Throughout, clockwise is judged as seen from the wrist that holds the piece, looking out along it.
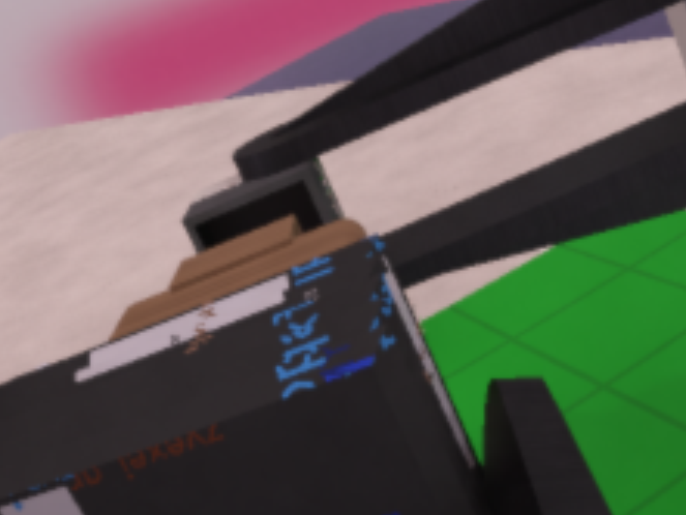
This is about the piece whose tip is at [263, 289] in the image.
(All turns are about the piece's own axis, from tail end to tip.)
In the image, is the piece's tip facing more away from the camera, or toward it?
Away

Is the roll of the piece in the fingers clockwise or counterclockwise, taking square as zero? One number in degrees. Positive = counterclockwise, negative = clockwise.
22.2

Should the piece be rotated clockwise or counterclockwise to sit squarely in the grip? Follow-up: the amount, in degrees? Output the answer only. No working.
Clockwise, 22.2°
